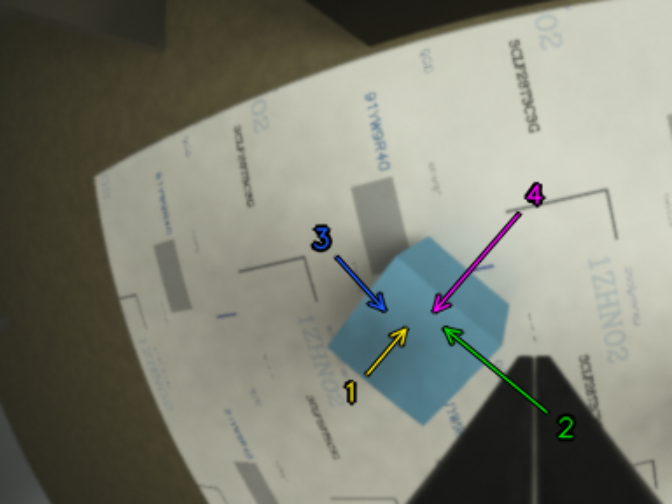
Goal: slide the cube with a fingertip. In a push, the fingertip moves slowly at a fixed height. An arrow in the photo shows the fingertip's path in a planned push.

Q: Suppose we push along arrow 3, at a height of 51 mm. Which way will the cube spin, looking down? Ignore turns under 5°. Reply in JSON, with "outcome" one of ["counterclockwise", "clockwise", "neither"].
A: {"outcome": "neither"}
